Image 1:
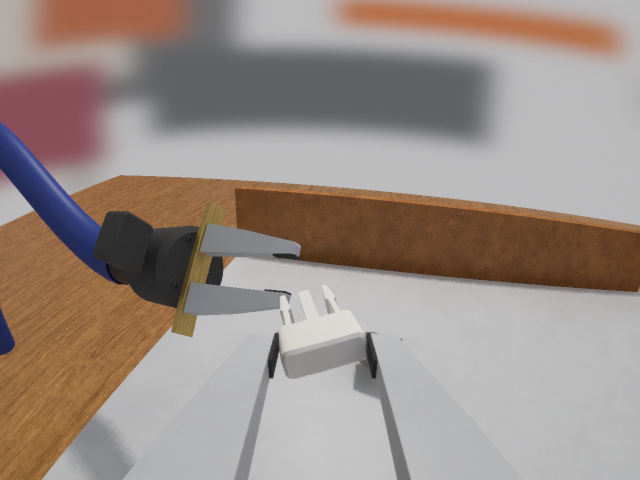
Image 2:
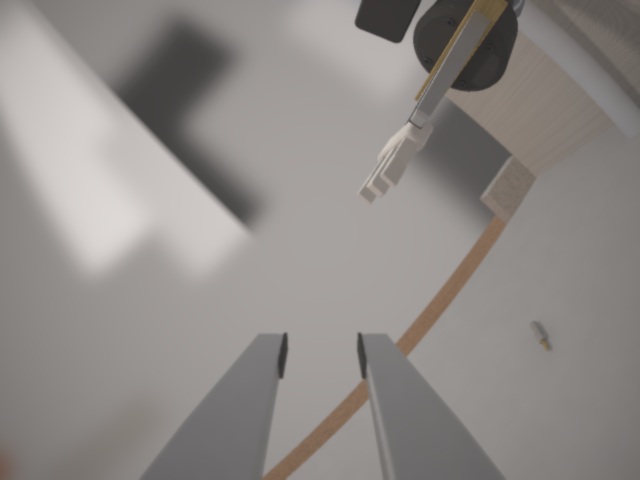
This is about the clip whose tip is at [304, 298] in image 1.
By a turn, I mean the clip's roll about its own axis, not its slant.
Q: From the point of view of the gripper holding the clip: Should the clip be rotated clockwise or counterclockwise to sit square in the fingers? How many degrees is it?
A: 11.7° clockwise
